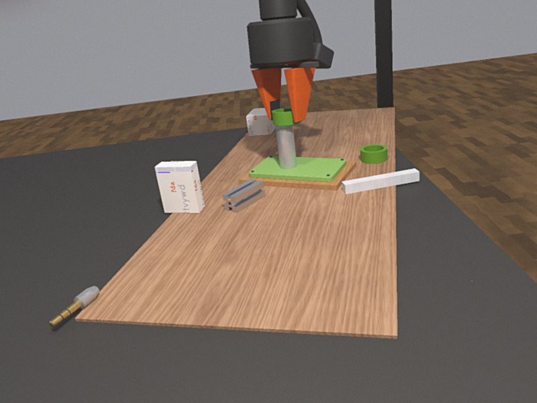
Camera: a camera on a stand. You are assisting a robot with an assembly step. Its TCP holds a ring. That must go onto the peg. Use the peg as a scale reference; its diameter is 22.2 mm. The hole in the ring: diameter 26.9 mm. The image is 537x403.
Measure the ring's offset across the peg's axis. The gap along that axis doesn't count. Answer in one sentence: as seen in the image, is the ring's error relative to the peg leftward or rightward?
Its error is rightward.

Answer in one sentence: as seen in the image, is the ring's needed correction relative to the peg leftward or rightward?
Its needed correction is leftward.

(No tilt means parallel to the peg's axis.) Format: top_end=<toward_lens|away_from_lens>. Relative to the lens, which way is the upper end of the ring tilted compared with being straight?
top_end=away_from_lens

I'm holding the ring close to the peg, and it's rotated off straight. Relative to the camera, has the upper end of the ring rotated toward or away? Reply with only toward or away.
away
